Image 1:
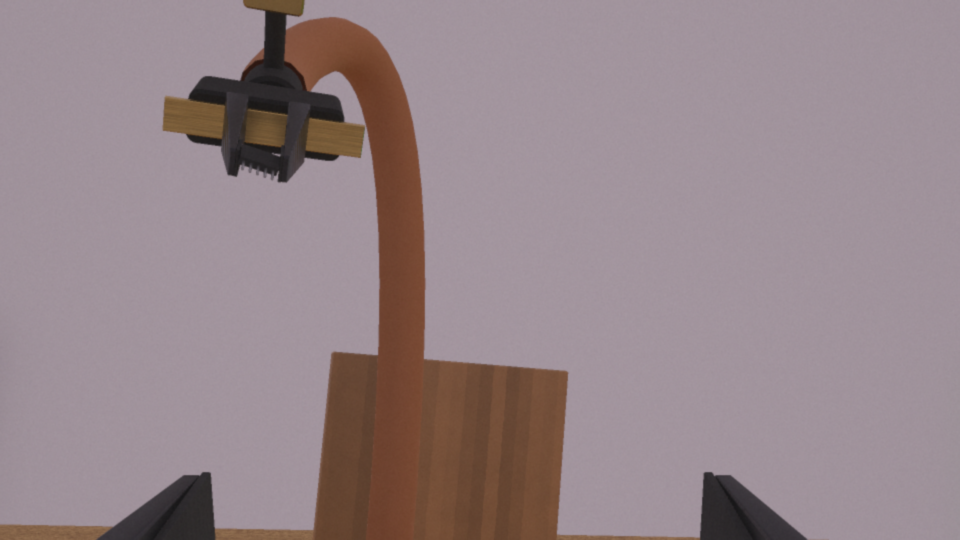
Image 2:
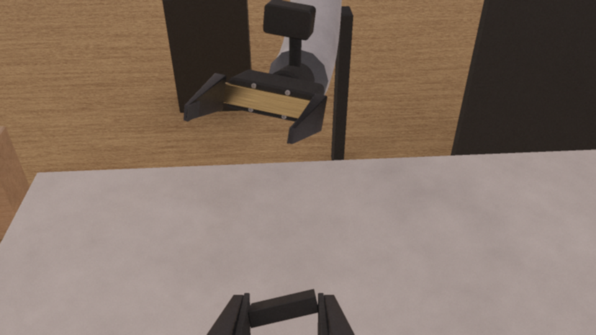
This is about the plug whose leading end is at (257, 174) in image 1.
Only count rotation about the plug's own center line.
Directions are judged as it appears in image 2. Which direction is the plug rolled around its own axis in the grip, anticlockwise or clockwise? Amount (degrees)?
anticlockwise, 12.9°
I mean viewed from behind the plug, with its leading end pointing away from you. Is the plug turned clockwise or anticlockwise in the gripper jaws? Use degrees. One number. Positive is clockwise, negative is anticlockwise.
-12.9
